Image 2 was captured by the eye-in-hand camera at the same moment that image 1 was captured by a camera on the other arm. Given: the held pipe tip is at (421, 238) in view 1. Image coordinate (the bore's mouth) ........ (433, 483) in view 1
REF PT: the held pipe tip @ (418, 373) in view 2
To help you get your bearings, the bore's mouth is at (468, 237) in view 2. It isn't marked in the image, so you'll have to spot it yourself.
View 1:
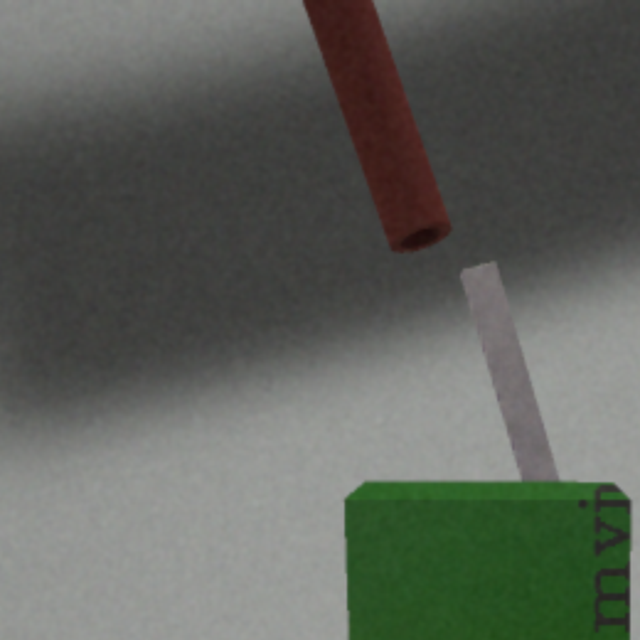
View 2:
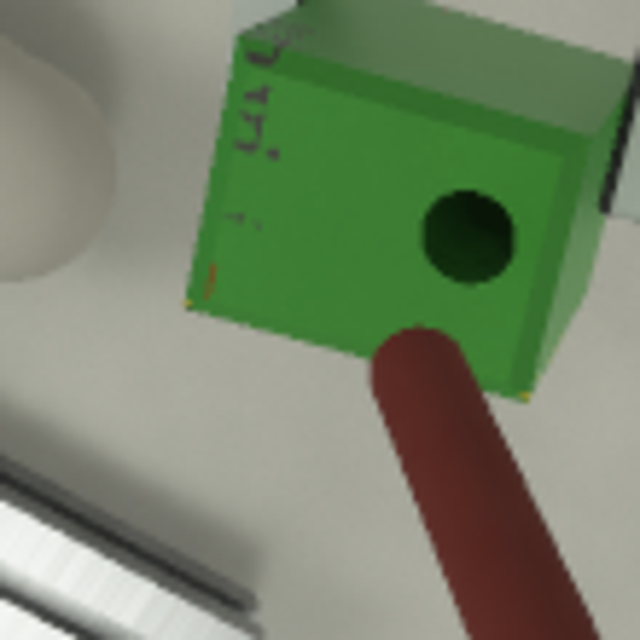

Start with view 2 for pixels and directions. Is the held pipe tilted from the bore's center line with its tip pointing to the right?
no
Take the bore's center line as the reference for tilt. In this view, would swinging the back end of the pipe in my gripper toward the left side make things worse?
No
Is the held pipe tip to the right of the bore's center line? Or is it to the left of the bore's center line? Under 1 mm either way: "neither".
neither
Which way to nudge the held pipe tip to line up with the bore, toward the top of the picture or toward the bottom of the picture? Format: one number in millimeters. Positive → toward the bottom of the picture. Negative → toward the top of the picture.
-5.4
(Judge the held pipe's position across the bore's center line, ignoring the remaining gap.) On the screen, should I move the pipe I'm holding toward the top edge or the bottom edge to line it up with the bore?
top
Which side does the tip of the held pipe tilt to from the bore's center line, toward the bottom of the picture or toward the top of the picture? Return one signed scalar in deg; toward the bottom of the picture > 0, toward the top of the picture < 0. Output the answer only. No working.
-9
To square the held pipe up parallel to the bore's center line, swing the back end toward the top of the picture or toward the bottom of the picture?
up
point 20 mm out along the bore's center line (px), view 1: (429, 305)
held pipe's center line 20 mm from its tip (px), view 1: (361, 68)
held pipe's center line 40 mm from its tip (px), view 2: (515, 596)
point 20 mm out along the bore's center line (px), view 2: (431, 283)
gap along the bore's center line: 28.5 mm
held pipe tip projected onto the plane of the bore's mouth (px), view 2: (472, 298)
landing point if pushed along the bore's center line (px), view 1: (426, 485)
